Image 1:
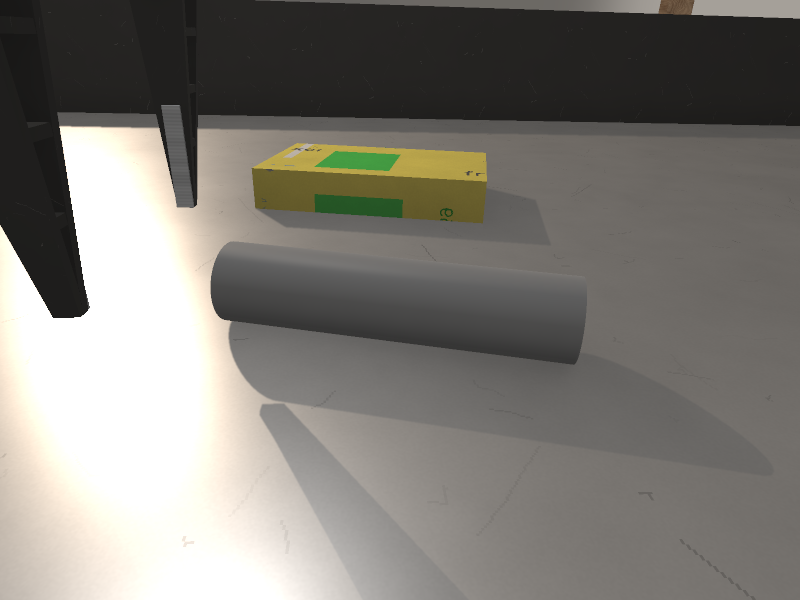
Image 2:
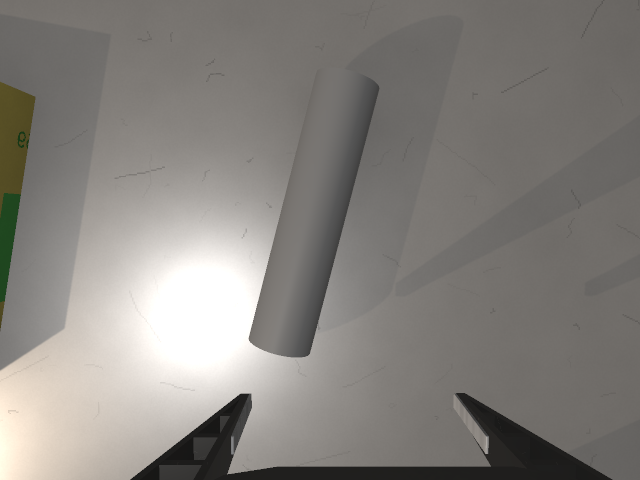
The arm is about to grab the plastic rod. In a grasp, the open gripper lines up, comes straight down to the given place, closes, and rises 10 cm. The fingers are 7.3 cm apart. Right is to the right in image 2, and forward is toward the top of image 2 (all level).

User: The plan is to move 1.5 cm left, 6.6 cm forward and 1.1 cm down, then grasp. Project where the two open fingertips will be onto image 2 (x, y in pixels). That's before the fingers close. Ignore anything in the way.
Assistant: (217, 218) and (409, 217)

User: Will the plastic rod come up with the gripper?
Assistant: No.
